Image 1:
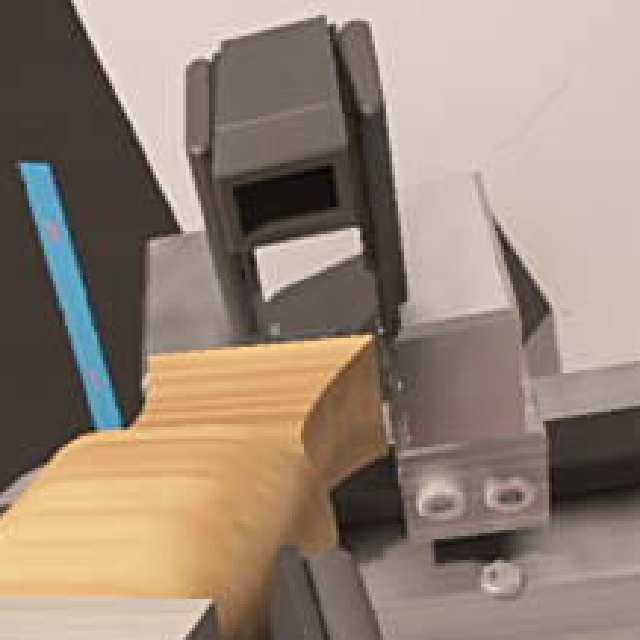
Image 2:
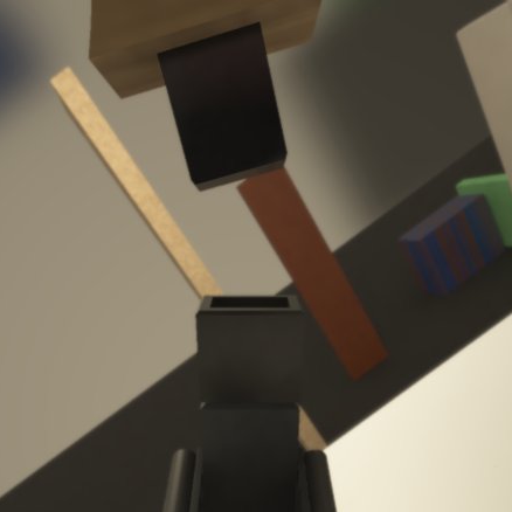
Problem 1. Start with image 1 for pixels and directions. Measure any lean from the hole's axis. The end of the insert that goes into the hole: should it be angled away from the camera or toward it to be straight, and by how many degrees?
Toward the camera, 8°

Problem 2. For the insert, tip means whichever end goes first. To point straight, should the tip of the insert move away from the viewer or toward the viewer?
toward

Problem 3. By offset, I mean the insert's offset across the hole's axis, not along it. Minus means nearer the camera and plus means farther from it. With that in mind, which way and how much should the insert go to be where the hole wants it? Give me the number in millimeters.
-8.5 mm

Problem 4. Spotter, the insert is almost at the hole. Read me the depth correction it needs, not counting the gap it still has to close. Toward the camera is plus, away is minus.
+8.5 mm

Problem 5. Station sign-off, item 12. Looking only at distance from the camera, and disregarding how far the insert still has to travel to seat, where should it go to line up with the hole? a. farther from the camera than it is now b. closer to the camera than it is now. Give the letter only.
b

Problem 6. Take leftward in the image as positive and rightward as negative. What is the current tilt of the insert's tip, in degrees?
-15°

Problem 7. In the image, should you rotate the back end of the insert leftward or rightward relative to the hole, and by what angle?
Rightward, 15°
